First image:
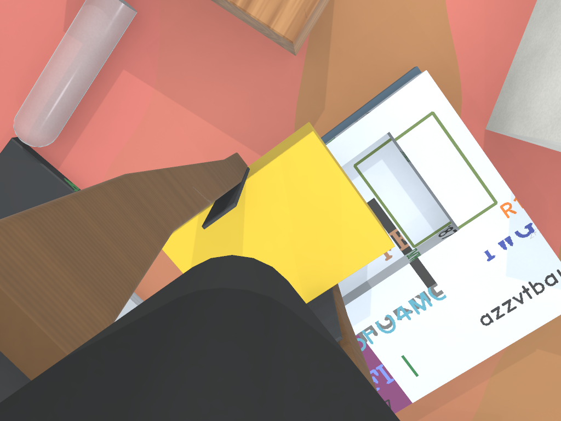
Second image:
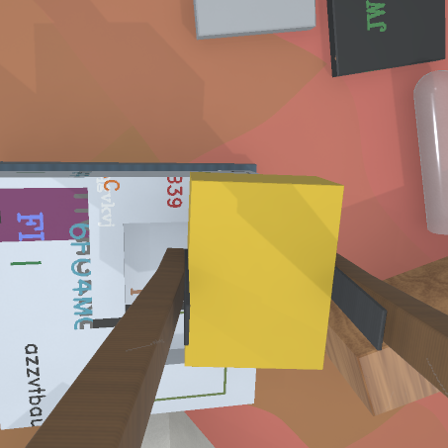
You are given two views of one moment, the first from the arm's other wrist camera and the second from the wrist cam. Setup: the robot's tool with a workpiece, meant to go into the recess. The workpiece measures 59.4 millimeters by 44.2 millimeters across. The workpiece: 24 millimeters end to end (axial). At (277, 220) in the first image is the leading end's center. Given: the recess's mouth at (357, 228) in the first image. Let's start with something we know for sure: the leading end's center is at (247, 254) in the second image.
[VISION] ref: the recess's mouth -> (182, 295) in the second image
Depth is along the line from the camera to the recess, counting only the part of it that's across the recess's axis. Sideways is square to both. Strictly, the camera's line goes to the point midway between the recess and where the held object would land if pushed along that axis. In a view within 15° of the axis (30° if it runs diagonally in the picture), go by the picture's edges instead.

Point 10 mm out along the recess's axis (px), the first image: (359, 234)
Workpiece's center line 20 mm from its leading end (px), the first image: (276, 240)
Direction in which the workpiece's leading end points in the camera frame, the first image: [0.01, -0.30, 0.95]
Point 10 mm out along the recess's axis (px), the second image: (186, 307)
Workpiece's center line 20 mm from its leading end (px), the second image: (258, 275)
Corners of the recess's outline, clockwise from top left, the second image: (123, 223), (240, 220), (234, 359), (126, 368)
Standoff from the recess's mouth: 12.8 mm
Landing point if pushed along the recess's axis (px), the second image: (237, 244)
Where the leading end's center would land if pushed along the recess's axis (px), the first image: (280, 214)

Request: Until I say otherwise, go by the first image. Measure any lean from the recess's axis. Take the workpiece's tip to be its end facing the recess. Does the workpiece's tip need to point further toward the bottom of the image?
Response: Yes

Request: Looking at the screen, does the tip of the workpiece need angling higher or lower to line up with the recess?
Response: Lower

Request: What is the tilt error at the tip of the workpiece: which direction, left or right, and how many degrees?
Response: Left, 5°

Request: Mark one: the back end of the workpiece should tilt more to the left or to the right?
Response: left

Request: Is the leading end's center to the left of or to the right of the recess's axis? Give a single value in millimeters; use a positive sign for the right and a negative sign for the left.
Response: -29.7

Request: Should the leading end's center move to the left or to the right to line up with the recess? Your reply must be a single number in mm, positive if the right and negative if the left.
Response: 29.7

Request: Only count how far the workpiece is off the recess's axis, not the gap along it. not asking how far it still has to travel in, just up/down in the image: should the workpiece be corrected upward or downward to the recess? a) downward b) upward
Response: a
